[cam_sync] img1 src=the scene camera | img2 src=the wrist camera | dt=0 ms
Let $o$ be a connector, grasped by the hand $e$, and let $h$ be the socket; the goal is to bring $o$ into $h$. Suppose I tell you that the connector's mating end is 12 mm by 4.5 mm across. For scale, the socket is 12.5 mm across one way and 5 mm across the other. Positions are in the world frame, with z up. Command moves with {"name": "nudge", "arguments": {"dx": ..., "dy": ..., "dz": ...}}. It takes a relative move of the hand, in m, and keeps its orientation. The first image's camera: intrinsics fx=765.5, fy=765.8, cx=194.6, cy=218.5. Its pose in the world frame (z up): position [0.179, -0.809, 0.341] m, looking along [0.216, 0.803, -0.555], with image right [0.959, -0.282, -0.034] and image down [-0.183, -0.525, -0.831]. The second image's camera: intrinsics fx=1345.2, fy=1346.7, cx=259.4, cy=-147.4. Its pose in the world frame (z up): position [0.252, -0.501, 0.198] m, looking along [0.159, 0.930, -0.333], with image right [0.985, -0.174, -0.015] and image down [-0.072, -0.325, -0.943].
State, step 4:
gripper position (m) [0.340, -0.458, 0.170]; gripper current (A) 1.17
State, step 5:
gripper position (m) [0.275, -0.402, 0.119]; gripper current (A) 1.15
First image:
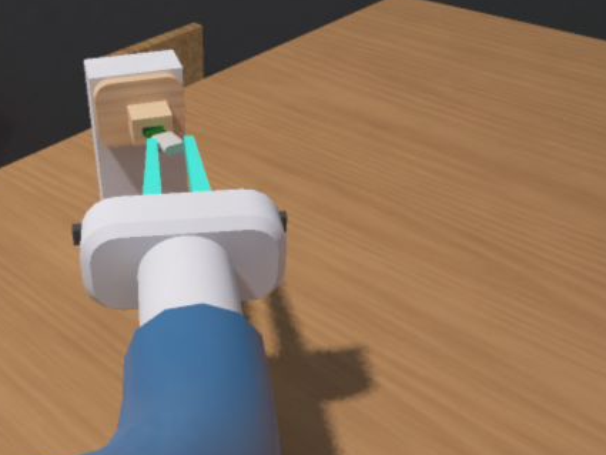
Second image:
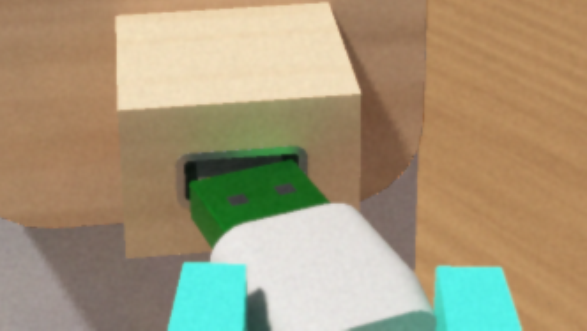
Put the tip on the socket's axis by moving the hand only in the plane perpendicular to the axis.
{"name": "nudge", "arguments": {"dx": 0.000, "dy": 0.000, "dz": 0.000}}
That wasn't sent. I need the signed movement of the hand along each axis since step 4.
[-0.065, 0.056, -0.051]
